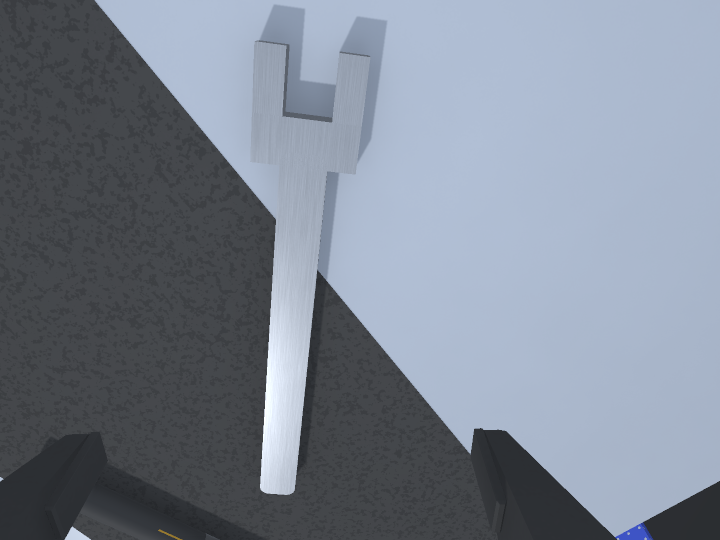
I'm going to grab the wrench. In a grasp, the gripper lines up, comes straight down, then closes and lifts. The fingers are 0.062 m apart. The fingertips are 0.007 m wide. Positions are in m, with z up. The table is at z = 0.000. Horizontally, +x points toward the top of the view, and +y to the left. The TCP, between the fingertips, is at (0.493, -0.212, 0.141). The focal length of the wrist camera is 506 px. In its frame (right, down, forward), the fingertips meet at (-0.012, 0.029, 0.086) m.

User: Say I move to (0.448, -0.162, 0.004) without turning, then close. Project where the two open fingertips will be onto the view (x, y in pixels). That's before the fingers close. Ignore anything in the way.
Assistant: (145, 294) and (284, 294)

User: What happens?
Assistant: A finger hits the wrench on the way in.

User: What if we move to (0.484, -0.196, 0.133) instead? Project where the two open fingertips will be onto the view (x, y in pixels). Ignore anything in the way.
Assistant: (46, 454) and (375, 450)

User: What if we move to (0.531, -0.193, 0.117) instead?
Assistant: (9, 188) and (358, 188)

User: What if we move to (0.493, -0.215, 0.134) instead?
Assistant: (139, 418) and (482, 415)

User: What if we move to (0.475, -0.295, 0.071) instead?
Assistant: (484, 316) and (680, 315)
